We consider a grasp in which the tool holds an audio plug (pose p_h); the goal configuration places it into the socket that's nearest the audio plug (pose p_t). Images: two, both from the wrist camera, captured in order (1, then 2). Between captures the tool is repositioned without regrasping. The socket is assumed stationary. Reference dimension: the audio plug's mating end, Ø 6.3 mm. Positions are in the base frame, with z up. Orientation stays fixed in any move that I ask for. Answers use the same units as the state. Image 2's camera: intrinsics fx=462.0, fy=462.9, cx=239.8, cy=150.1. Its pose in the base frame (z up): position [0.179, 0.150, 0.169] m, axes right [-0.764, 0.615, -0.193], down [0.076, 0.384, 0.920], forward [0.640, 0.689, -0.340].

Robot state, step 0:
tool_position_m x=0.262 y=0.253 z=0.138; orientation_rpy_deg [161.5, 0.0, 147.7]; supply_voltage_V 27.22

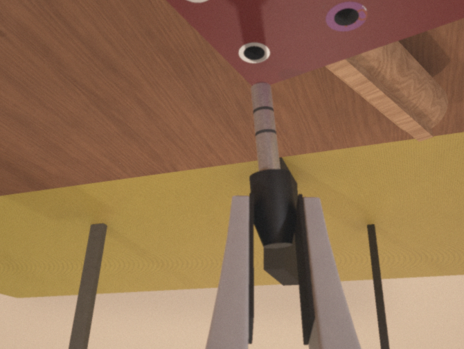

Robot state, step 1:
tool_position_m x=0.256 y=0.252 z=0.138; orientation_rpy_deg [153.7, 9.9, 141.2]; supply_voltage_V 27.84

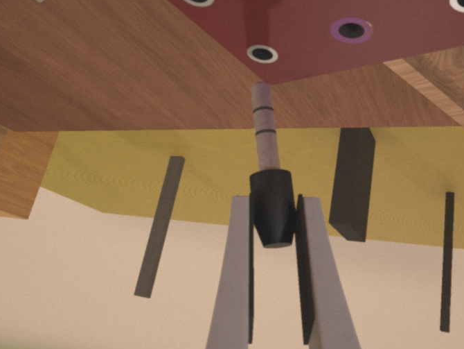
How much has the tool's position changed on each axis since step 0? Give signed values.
x=-0.006 y=-0.001 z=0.000
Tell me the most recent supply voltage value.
27.84 V
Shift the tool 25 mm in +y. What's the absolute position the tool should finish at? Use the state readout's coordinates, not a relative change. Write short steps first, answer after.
Now at x=0.256 y=0.252 z=0.138
Move by x=0.000 y=0.025 z=0.000
x: 0.256 + 0.000 = 0.256
y: 0.252 + 0.025 = 0.277
z: 0.138 + 0.000 = 0.138
=> x=0.256 y=0.277 z=0.138
